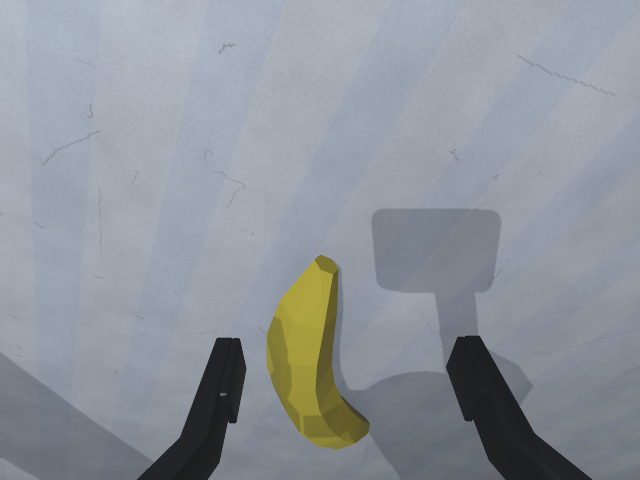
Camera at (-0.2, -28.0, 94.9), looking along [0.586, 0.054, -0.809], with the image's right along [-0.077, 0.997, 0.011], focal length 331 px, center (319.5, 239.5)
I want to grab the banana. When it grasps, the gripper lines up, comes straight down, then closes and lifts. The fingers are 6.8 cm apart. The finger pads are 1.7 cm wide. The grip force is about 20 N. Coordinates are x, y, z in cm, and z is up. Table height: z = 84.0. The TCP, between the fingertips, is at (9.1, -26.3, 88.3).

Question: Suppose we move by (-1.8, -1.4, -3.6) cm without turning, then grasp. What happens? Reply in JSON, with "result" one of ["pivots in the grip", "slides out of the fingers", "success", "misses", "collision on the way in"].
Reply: {"result": "misses"}

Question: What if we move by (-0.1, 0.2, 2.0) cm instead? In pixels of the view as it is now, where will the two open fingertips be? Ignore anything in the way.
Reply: (238, 412) and (483, 410)
